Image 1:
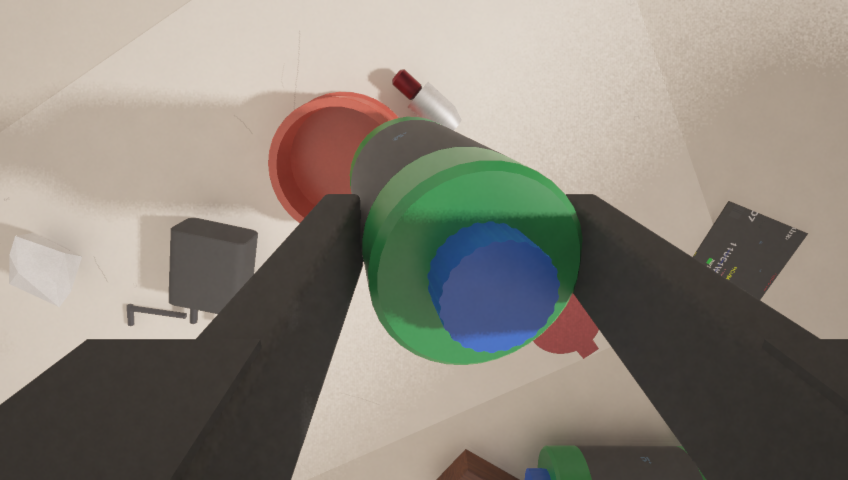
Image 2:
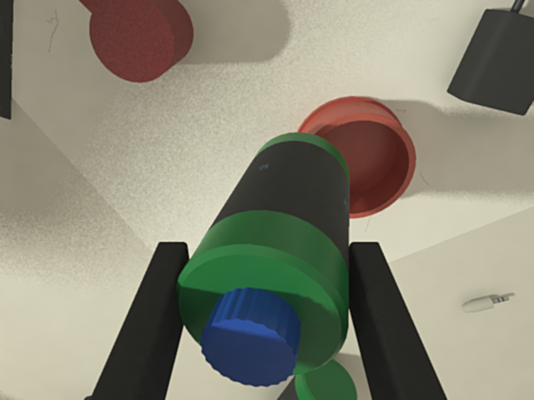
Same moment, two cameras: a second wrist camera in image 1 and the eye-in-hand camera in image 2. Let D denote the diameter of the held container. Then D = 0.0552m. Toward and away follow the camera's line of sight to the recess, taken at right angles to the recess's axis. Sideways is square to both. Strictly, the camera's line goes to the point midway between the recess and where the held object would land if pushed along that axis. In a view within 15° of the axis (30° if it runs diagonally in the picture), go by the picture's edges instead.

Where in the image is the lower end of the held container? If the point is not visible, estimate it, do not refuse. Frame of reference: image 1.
(409,177)

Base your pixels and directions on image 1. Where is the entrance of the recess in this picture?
(339,171)

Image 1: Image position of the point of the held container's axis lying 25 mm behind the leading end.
(420,191)

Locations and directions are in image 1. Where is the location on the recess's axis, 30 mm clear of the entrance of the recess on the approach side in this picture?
(326,185)

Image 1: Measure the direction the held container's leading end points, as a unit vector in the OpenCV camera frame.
[-0.20, -0.36, 0.91]

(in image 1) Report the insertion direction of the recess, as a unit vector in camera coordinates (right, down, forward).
[0.00, -0.34, 0.94]

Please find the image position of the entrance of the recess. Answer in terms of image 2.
(356,170)

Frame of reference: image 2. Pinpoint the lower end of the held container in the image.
(299,178)

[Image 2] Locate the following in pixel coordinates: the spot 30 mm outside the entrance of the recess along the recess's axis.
(369,195)

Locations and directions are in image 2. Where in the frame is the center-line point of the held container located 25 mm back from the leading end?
(292,199)

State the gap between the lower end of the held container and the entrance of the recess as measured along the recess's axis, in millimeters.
11.6

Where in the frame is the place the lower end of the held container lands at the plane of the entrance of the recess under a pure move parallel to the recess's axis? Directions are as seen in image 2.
(297,169)

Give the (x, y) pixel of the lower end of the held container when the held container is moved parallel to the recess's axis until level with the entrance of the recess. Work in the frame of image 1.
(410,173)

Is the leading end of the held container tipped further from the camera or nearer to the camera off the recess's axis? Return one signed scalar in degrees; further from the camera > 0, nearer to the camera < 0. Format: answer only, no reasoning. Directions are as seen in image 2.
5.7

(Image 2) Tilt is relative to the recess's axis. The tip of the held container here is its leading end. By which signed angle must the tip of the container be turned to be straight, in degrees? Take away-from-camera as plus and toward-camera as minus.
-5.7°

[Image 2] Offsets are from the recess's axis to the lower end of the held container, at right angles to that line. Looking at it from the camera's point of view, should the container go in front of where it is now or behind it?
behind

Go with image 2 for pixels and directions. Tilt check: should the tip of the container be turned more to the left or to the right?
left

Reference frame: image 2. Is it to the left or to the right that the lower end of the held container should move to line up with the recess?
right
